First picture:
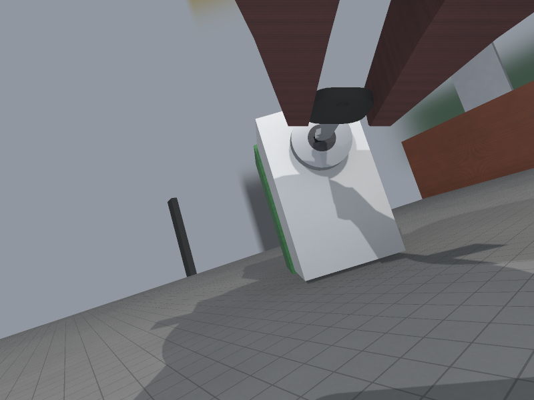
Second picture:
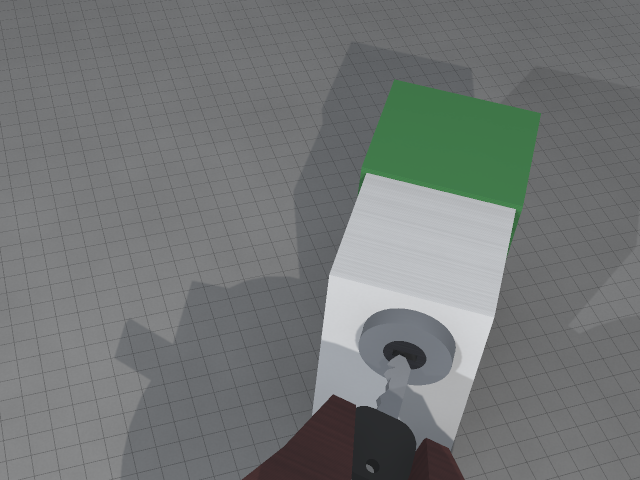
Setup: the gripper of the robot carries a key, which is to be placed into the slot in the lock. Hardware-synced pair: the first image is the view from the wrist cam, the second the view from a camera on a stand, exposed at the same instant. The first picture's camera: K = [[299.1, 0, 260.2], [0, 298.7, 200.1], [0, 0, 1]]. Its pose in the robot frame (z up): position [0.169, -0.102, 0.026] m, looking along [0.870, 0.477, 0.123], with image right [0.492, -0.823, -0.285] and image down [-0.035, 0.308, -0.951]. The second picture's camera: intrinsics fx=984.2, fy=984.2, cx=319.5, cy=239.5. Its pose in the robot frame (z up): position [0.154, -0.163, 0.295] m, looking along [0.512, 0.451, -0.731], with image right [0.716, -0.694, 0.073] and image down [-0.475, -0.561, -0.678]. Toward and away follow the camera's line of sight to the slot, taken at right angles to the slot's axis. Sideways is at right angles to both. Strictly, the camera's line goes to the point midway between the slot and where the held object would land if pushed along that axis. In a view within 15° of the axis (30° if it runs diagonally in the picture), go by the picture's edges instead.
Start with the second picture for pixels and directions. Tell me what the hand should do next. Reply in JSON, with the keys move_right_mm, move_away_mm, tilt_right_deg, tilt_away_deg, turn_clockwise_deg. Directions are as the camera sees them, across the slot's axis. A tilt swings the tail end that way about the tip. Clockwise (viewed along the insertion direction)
{"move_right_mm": 1.0, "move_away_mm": -0.2, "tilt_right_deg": 0, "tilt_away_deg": 0, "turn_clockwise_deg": -17}
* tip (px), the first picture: (320, 137)
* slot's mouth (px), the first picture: (321, 137)
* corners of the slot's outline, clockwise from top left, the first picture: (313, 136), (328, 132), (330, 138), (315, 142)
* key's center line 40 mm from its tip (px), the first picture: (343, 96)
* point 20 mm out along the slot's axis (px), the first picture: (331, 120)
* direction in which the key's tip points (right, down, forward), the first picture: [0.01, 0.13, 0.99]
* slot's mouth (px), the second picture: (404, 355)
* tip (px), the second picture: (400, 358)
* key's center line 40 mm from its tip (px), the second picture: (368, 474)
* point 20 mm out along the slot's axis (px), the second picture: (389, 410)
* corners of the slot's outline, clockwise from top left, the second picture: (393, 349), (417, 355), (415, 361), (392, 355)
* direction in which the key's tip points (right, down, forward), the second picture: [0.27, -0.69, 0.67]
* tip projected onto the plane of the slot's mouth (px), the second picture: (401, 354)
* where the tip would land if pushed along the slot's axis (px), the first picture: (320, 138)
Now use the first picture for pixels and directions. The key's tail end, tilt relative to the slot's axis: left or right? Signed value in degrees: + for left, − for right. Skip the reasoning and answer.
0
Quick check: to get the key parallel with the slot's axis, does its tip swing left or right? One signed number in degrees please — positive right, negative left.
0
